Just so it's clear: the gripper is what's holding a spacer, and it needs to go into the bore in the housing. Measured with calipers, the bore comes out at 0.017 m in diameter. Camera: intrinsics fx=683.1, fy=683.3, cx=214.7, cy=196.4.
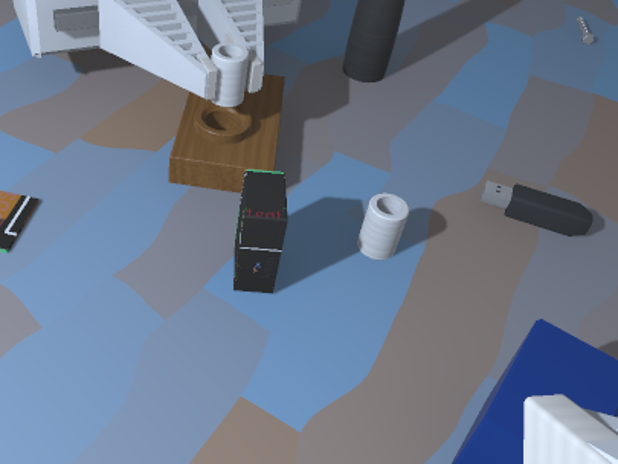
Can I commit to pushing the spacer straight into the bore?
Yes. It's lined up and straight, so guide it straight in.
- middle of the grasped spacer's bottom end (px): (225, 96)
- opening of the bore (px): (223, 117)
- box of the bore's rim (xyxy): [205, 107, 241, 128]
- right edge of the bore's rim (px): (241, 119)
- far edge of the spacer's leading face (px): (226, 87)
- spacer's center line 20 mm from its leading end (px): (229, 58)
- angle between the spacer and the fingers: 90°
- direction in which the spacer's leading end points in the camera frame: [-0.08, 0.74, 0.67]
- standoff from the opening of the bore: 11.4 mm
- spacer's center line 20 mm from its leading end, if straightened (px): (229, 58)
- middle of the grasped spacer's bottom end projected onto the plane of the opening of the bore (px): (223, 117)
